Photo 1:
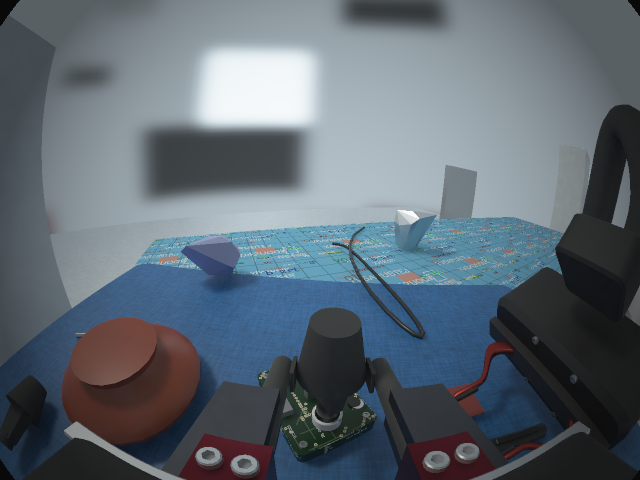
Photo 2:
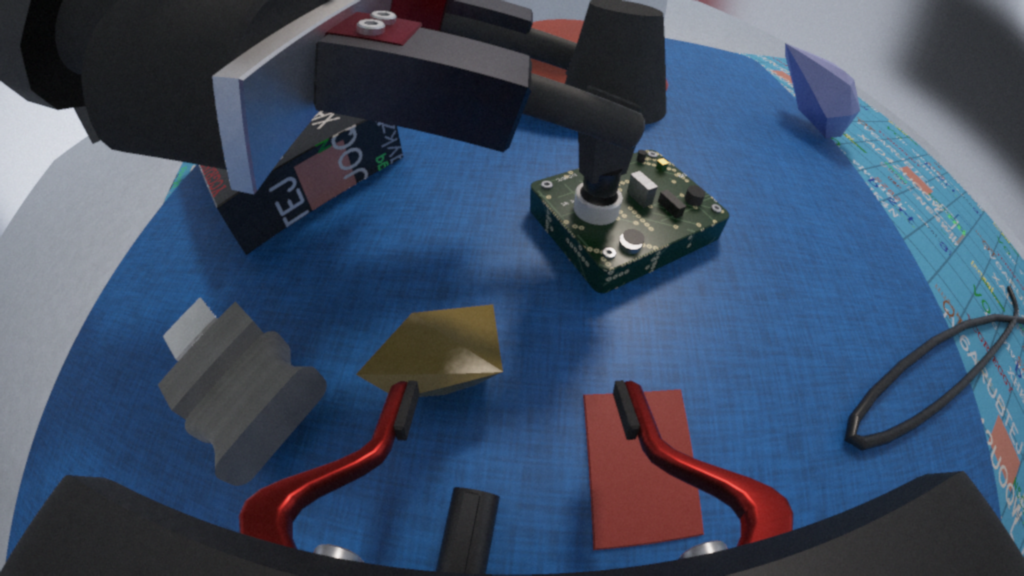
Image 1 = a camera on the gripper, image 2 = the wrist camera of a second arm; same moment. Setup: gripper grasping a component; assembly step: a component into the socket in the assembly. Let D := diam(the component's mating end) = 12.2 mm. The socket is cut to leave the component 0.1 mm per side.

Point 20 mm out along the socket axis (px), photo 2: (607, 144)
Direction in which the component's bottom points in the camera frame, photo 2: [0.01, 0.62, 0.79]
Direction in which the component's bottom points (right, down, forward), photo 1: [-0.04, 0.95, 0.31]
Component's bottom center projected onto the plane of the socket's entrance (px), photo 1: (327, 412)
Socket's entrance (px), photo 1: (327, 412)
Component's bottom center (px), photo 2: (600, 187)
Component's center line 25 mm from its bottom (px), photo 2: (610, 122)
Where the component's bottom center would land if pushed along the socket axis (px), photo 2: (599, 193)
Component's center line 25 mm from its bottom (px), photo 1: (330, 382)
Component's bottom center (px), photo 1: (327, 410)

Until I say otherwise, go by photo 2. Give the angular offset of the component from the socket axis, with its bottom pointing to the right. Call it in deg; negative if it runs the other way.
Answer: 0
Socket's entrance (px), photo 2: (599, 193)
